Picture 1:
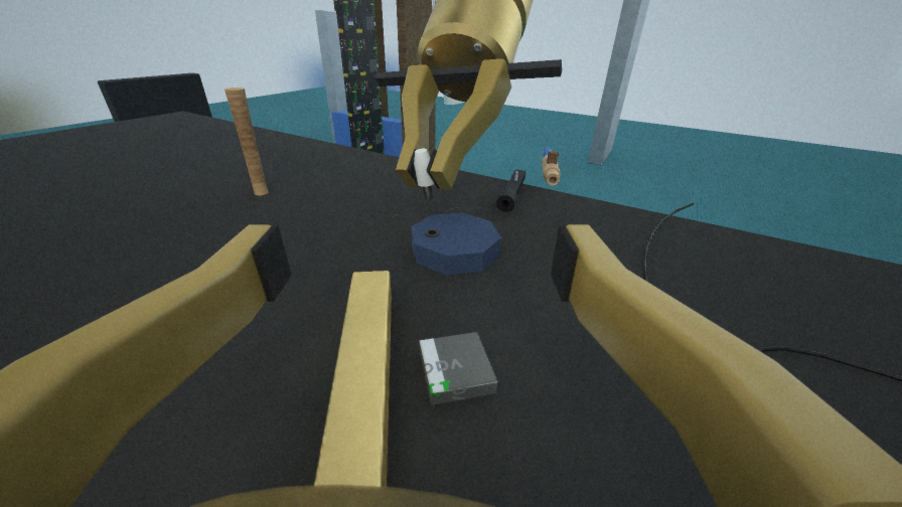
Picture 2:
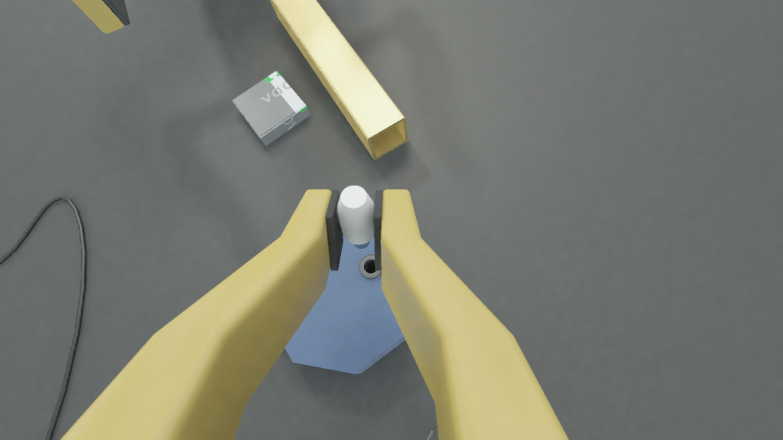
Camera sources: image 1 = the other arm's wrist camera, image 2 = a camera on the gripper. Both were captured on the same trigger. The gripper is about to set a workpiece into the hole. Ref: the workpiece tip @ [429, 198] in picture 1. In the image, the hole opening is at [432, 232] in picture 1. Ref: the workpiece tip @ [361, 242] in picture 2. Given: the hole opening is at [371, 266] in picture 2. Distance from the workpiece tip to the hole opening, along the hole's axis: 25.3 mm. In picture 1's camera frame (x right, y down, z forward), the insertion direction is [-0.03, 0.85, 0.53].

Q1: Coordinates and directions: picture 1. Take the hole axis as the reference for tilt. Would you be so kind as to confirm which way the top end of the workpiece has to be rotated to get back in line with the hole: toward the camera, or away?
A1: Away

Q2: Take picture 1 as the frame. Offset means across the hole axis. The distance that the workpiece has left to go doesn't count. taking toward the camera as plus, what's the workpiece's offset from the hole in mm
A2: +1.5 mm

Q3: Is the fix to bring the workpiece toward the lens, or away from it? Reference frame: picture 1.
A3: Away from the lens, 1.5 mm.

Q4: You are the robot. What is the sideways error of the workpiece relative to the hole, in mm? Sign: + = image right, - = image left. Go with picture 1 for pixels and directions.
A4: -1.9 mm

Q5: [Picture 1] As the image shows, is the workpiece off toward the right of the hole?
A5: No
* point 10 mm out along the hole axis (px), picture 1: [432, 219]
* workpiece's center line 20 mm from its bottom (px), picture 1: [424, 169]
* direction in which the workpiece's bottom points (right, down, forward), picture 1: [0.12, 0.82, 0.56]
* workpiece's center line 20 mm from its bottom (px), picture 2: [357, 216]
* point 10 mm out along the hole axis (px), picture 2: [366, 259]
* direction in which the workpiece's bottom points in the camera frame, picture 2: [0.00, 0.45, 0.89]
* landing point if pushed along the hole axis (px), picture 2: [373, 261]
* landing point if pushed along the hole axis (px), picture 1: [429, 233]

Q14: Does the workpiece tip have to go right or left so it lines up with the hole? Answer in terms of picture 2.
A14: left

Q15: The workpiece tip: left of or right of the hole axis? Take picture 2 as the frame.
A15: right
